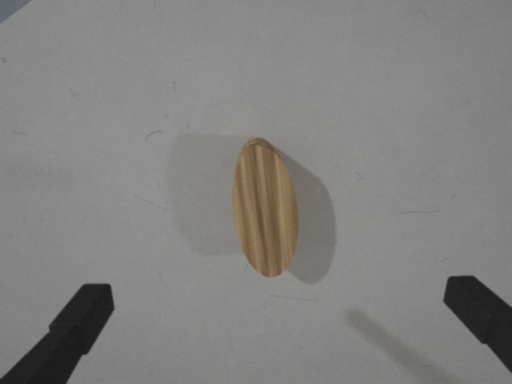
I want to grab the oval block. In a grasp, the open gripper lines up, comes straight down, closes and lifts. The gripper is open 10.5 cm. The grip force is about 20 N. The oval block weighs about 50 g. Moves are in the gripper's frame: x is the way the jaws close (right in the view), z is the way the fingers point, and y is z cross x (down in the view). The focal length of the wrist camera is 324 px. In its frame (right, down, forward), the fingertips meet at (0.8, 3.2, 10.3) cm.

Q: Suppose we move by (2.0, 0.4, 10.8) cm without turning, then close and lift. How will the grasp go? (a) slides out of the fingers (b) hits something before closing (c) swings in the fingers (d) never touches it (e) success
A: e

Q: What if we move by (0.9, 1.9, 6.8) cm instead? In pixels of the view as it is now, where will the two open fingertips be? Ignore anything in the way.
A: (185, 248) and (381, 244)

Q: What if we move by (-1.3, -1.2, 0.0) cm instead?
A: (62, 262) and (408, 255)

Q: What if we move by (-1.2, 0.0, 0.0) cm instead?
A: (73, 297) and (406, 289)

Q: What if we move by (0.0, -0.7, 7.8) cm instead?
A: (168, 197) and (363, 194)
